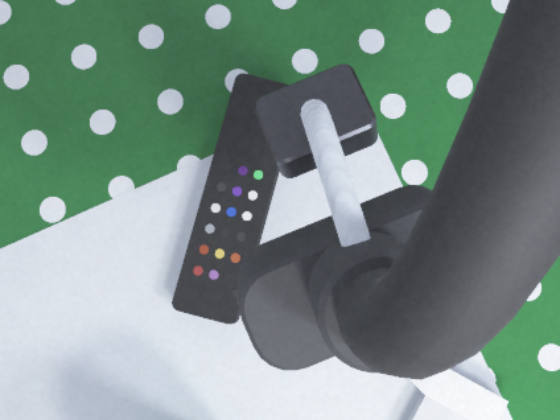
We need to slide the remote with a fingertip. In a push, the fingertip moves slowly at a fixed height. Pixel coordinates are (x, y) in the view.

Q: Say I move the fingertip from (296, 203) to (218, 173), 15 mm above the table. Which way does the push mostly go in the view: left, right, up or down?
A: left

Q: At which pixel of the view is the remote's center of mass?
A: (237, 198)

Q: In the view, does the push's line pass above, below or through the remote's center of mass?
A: Above it

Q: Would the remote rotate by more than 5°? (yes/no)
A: yes
